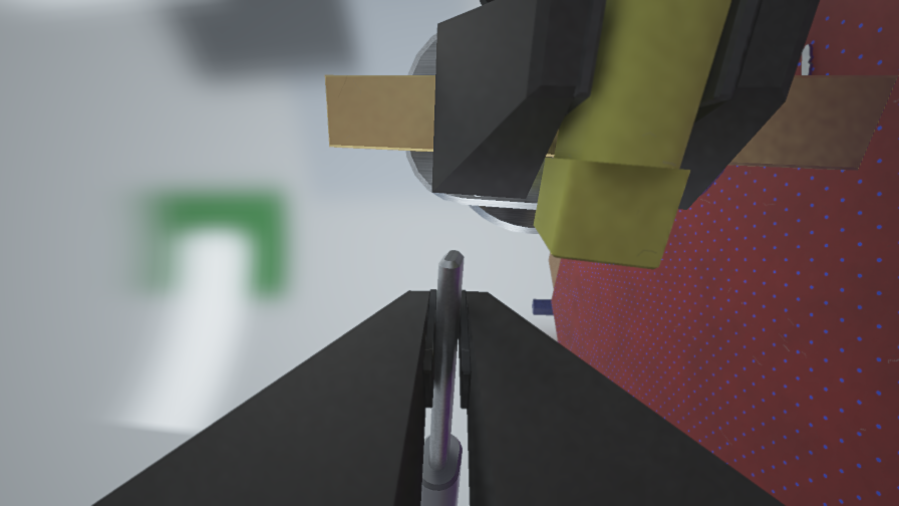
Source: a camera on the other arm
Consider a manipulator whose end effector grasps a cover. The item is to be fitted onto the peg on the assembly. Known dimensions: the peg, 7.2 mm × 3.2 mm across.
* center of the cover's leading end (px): (584, 244)
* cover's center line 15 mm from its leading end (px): (618, 99)
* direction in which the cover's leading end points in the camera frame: [-0.08, 0.94, 0.32]
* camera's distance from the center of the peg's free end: 4.6 cm
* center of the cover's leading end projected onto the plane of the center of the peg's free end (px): (575, 286)

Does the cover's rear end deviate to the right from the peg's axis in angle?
yes

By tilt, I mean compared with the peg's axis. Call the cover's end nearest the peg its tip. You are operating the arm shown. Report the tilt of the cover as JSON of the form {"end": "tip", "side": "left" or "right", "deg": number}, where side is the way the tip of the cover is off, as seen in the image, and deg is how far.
{"end": "tip", "side": "left", "deg": 2}

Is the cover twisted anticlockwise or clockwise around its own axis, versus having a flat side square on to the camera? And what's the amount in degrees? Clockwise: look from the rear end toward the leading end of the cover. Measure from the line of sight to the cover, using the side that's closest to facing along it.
anticlockwise, 18 degrees

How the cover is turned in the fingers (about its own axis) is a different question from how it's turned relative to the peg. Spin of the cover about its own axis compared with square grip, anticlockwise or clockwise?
anticlockwise

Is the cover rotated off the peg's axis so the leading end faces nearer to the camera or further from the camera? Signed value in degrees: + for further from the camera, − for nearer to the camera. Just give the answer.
1

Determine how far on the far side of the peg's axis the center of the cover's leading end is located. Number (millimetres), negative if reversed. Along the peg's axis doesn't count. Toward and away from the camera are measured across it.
-6.3

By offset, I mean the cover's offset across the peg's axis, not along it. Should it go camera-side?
No.

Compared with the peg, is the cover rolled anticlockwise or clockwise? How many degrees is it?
anticlockwise, 4 degrees
